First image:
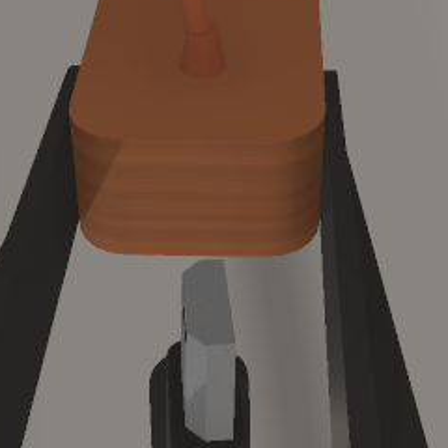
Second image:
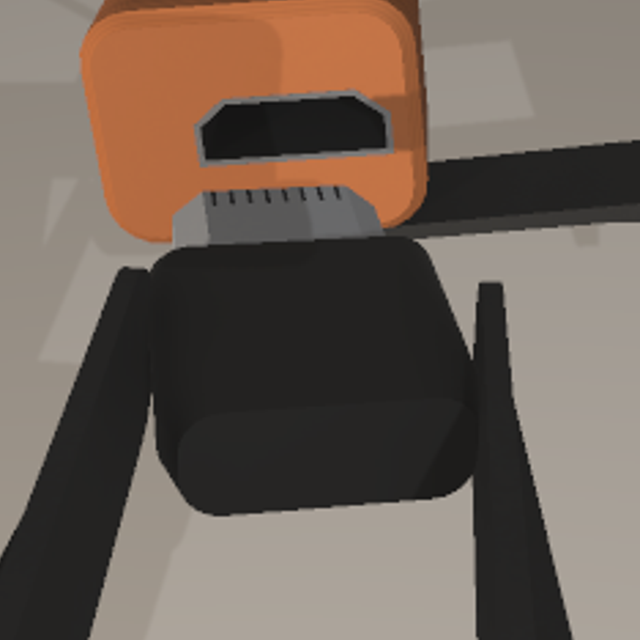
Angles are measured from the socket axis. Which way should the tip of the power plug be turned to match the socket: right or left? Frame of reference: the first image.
Left

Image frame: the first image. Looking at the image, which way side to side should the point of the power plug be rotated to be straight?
Left

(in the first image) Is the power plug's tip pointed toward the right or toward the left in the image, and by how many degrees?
Toward the right, 2°

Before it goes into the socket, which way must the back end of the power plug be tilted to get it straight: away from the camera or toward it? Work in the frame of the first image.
The back end must be tilted 11° away from the camera.
